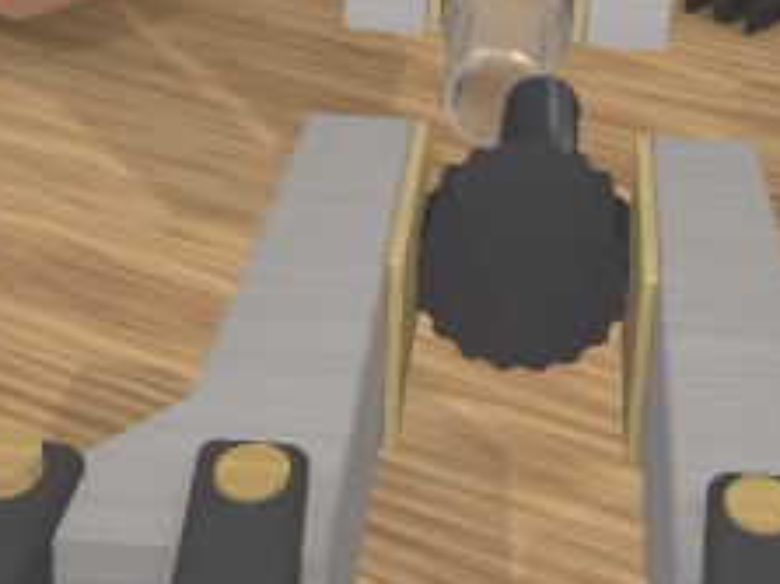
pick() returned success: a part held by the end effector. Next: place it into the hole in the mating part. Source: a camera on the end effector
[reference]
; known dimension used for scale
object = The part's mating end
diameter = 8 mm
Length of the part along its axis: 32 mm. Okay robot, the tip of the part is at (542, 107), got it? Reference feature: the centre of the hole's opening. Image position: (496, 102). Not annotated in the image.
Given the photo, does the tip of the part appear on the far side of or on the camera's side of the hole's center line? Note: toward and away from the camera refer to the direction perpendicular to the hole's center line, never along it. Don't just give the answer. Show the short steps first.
Tip at (542, 107), hole at (496, 102)
Gap along the axis ≈ 1.2 mm
Pushed straight in, it lands at (542, 101)
Its miss has a component of 5.7 px towards the camera
Scale that way ≈ 8.58 px/mm
Offset = 5.7 / 8.58 = 0.7 mm
Answer: camera's side

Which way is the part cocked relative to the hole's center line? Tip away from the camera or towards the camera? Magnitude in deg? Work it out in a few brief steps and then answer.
If it were straight, the part would be seen about 28° from end-on
It's seen about 27° from end-on
Its tail end leans 28 - 27 = 1° towards the camera, so its tip points away from the camera
Answer: away, 1°

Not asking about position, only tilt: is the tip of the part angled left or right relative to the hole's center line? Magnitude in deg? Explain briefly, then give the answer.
Tip at (542, 107)
30 mm back along its center line: (522, 267)
If it were straight, that would be at (528, 272)
The difference has a component of 6.5 px left
At about 11.54 px/mm, that's 6.5 / 11.54 = 0.6 mm
Its tail end leans asin(0.6 / 30) = 1° that way, so its tip points right
Answer: right, 1°
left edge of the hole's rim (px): (451, 97)
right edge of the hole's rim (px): (540, 107)
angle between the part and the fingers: 2°
